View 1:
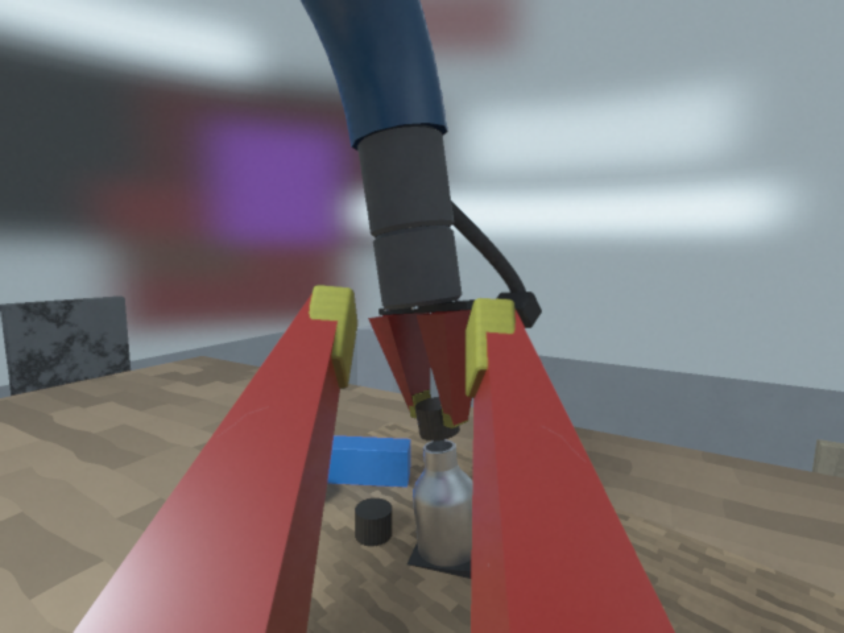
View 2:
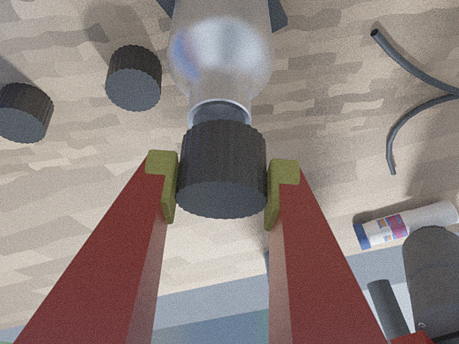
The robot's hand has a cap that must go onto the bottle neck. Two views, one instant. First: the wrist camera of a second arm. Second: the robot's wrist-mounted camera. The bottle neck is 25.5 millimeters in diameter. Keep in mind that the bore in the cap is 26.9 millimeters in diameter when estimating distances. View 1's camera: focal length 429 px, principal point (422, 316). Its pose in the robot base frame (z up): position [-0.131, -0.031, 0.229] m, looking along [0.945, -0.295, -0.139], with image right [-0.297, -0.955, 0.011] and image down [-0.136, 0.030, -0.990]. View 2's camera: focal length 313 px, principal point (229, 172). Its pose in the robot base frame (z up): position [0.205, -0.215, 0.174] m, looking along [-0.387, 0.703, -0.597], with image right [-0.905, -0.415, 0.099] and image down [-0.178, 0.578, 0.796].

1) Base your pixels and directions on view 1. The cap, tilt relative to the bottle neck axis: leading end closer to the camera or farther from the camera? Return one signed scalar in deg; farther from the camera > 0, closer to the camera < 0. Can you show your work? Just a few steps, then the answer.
If it were straight, the cap would be seen about 69° from end-on
It's seen about 68° from end-on
Its tail end leans 69 - 68 = 1° closer to the camera, so its leading end points farther from the camera
Answer: 1
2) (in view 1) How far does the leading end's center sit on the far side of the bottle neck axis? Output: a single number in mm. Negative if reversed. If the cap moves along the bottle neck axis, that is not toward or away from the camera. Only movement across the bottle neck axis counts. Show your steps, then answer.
View 1: leading end at (439, 432), bottle neck at (439, 446)
View 2: leading end at (224, 145), bottle neck at (219, 123)
Let g be the gap along the axis, d the offset away from view 1's camera, and s the offset to the right in view 1
s ≈ 1.5 mm
In view 1 it looks 9.9 mm out along the axis: 0.92 g + 0.39 d = 9.9
In view 2 it looks 2.0 mm across the axis (right is positive): -0.77 d + 0.64 s = 2.0
Solving: g = 11.3 mm, d = -1.4 mm
Answer: -1.4
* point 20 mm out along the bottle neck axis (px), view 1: (436, 421)
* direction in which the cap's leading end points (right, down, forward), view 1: [0.17, 0.98, 0.12]
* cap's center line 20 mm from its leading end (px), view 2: (221, 194)
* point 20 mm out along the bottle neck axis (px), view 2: (218, 165)
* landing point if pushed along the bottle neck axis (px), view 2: (224, 123)
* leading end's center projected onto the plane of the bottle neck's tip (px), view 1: (441, 446)
